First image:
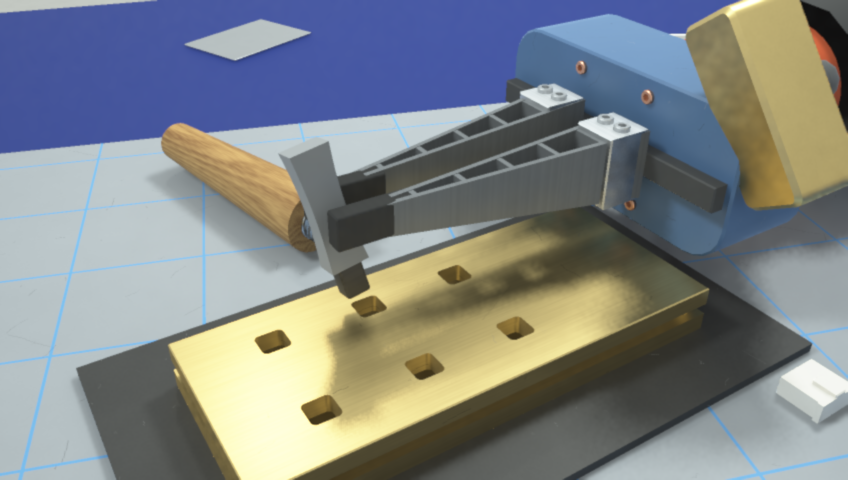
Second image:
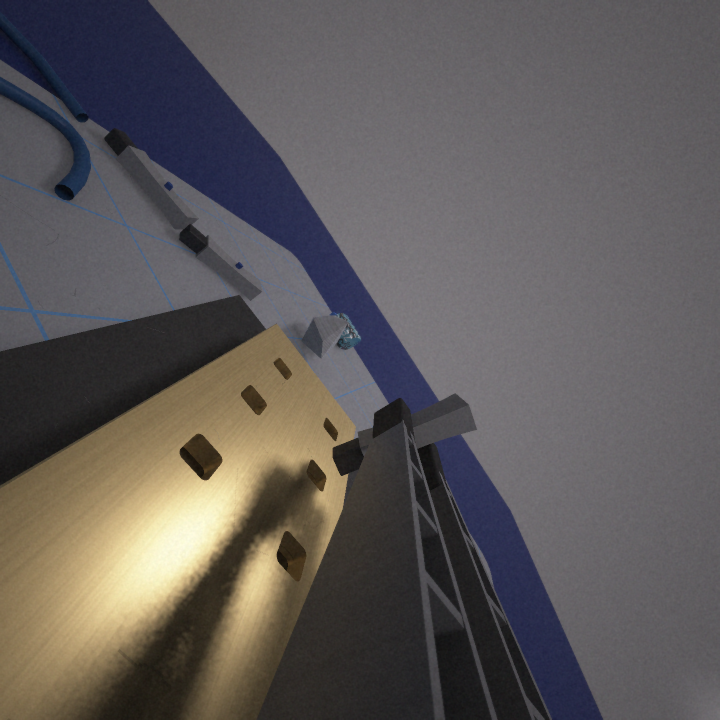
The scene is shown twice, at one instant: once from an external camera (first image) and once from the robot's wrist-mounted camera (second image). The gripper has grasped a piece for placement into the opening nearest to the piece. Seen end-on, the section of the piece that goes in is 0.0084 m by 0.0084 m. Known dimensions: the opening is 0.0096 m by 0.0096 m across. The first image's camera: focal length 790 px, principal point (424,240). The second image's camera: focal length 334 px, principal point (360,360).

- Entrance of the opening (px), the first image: (368,306)
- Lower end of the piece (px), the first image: (355,290)
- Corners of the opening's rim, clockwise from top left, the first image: (349,303), (374,294), (388,308), (362,318)
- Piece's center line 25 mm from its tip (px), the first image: (330,222)
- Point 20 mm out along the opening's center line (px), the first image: (366,255)
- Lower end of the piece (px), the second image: (336,461)
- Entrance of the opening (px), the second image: (316,475)
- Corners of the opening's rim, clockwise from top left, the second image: (311,457), (327,476), (322,493), (305,473)
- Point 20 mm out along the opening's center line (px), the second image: (362,447)
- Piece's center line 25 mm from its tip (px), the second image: (400,436)
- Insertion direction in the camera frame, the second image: [-0.81, 0.54, 0.21]
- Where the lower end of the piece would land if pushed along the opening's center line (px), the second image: (321,470)
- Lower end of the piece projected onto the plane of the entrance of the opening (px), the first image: (356,308)

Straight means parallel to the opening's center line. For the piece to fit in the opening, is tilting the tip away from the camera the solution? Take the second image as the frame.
Yes

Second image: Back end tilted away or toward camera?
away

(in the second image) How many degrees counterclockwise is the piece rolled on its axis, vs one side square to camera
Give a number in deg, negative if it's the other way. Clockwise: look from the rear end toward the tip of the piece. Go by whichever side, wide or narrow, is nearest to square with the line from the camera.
27.2

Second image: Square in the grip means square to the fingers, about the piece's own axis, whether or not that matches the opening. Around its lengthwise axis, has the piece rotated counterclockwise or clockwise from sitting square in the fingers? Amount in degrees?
1.2 degrees counterclockwise

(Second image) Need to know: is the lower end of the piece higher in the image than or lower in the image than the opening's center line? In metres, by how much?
0.0005 m higher

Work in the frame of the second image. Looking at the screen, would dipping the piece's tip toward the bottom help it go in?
Yes

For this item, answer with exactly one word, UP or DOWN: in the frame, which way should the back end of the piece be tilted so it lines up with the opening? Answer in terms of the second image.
UP

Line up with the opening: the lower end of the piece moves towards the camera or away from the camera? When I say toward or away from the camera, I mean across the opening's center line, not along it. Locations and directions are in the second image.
Towards

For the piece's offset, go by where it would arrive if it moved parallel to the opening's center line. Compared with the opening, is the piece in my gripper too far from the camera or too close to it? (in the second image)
It's too far from the camera.
